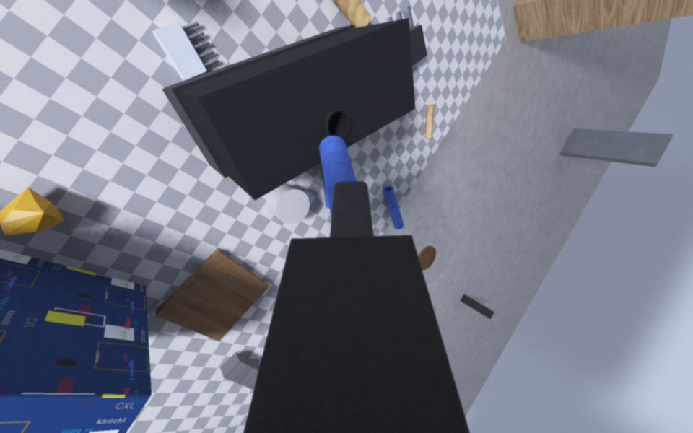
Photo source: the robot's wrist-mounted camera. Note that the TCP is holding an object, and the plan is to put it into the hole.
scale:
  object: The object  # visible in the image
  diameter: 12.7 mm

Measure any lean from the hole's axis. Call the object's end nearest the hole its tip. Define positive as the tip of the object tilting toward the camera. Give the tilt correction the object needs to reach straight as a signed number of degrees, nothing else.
20.7
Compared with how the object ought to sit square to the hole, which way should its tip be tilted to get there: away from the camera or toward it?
Toward it
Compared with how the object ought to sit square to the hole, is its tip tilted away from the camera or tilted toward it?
Away from the camera
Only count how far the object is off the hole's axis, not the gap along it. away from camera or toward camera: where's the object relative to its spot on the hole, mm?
toward camera, 7.6 mm
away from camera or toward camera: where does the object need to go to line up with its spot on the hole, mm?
away from camera, 7.6 mm
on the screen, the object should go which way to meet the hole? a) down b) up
b
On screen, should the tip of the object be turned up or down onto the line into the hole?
down
